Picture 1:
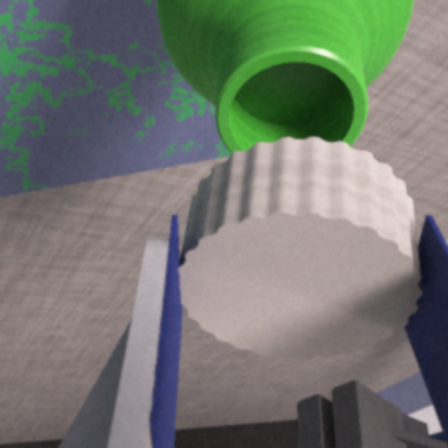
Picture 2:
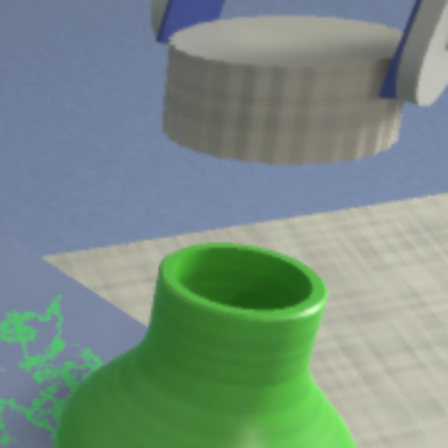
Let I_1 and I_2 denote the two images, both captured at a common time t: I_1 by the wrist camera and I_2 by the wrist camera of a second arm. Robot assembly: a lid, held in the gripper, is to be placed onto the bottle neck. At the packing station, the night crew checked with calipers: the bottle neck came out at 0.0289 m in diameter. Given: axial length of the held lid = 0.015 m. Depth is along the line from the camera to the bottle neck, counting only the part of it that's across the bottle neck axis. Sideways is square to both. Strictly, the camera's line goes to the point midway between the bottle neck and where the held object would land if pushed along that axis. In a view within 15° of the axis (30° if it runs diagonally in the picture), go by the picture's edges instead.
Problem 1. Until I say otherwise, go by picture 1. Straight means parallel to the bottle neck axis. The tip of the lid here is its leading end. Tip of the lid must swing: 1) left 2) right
1

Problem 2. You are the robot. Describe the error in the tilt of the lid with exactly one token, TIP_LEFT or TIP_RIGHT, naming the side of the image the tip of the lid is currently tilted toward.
TIP_RIGHT
